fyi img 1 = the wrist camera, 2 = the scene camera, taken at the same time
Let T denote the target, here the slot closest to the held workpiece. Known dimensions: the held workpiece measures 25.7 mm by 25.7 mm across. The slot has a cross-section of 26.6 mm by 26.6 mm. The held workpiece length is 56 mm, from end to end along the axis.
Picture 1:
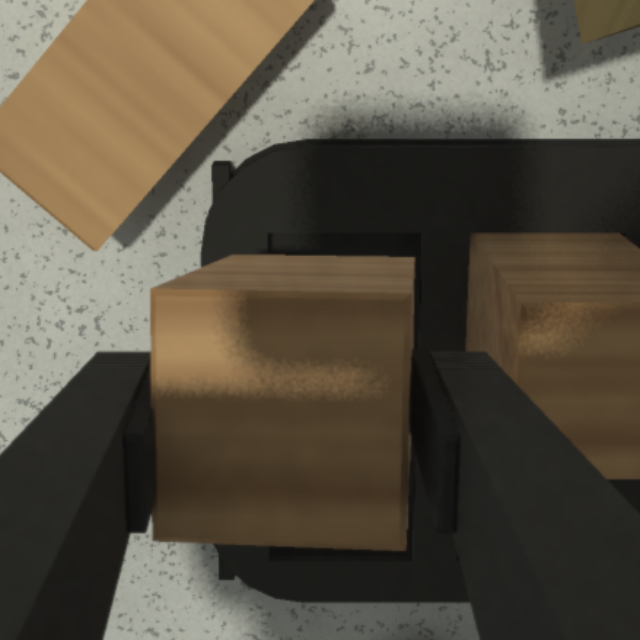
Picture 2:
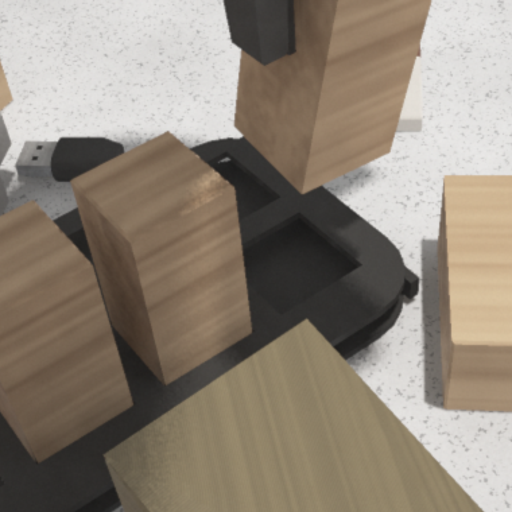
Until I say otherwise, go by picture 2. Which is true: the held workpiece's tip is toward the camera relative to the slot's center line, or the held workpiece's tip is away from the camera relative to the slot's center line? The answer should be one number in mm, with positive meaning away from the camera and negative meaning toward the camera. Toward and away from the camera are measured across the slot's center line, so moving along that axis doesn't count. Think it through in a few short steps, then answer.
Picture 2: tip at (311,141), slot at (290,261)
Picture 1: tip at (322,345), slot at (344,308)
Let g be the gap along the axis, d the offset away from picture 2's camera, and s the offset to the right in picture 2
s ≈ 6.6 mm
In picture 2 it looks 27.0 mm out along the axis: 0.7 g + 0.71 d - 0.01 s = 27.0
In picture 1 it looks -3.9 mm across the axis (right is positive): -0.71 d - 0.7 s = -3.9
Solving: g = 39.7 mm, d = -1.0 mm
Answer: -1.0
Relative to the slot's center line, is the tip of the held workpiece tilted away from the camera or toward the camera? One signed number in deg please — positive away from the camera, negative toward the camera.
3
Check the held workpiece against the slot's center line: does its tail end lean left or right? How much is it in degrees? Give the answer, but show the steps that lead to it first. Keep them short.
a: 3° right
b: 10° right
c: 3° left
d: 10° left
Tip at (311,141)
30 mm back along its center line: (331,30)
If it were straight, that would be at (306,25)
The difference has a component of 24.8 px right
At about 4.9 px/mm, that's 24.8 / 4.9 = 5.1 mm
Its tail end leans asin(5.1 / 30) = 10° that way, so its tip points left
Answer: b
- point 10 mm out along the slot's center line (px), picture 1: (346,323)
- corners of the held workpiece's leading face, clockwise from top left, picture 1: (238,258), (410,261), (406,432), (237,427)
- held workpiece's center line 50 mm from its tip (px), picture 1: (284,410)
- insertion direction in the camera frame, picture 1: [0.00, -0.28, 0.96]
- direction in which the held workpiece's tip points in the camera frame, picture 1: [0.10, -0.13, 0.99]
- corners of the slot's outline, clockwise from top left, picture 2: (220,257), (299,211), (362,264), (280,315)
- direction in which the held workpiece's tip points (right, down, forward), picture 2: [-0.07, 0.61, 0.79]
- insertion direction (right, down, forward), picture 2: [0.10, 0.65, 0.75]
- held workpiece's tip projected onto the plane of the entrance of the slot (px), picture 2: (315,262)
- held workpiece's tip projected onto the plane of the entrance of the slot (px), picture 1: (317,282)
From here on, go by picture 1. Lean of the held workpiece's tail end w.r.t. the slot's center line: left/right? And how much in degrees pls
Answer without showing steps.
left, 6°
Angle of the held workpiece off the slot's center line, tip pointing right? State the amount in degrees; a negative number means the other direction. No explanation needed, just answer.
6
